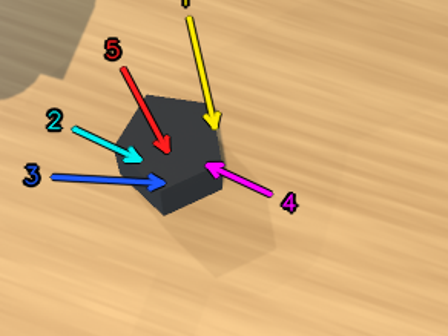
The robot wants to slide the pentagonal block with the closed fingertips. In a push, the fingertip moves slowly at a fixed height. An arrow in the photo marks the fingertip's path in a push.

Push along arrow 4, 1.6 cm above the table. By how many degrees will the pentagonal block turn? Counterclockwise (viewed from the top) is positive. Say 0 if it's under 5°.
0
